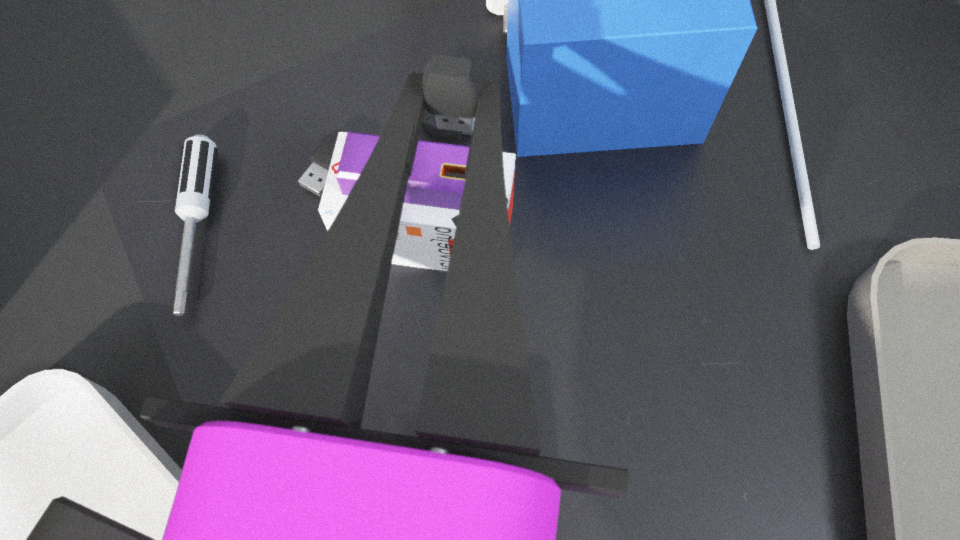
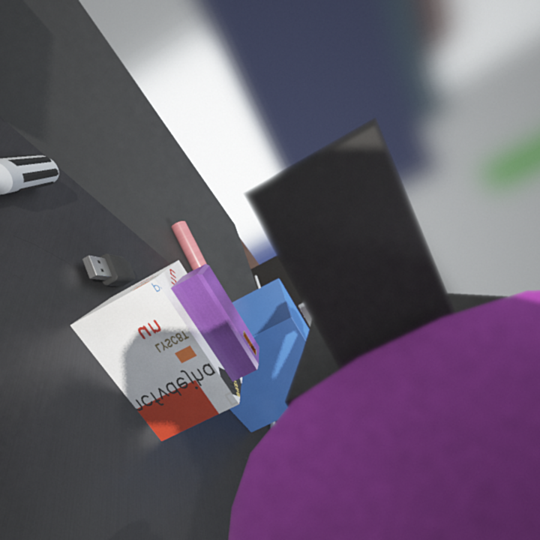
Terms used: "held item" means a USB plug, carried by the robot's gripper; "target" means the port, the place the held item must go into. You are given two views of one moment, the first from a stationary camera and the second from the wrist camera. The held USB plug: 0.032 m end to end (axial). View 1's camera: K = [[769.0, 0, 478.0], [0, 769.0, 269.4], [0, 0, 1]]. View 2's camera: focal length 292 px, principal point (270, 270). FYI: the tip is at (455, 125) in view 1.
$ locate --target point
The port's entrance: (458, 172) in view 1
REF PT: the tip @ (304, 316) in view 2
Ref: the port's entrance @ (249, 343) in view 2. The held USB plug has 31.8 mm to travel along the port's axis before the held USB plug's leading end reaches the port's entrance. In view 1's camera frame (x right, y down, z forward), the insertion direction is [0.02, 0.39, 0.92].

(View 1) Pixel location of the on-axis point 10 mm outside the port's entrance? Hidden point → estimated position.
(457, 158)

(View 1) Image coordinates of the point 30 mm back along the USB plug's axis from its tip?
(450, 69)

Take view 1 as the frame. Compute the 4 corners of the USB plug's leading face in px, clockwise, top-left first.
(439, 117), (473, 121), (471, 132), (436, 128)

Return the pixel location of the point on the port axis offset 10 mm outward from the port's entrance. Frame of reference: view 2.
(266, 334)

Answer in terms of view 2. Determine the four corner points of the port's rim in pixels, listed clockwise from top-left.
(244, 331), (255, 350), (255, 355), (243, 335)

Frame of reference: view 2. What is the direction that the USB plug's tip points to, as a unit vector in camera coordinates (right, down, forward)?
[-0.88, 0.47, 0.11]

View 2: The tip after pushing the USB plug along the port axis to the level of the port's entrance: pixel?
(250, 343)

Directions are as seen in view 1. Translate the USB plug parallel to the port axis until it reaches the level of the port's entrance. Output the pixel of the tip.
(459, 172)

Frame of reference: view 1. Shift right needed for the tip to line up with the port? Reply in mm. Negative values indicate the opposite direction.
-0.2

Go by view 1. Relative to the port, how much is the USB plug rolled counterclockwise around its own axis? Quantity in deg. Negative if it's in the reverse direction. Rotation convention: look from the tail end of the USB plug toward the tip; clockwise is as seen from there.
0

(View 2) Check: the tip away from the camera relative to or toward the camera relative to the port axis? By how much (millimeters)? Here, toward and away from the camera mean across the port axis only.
0.0 mm

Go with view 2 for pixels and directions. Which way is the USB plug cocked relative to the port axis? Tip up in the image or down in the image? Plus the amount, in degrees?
0°
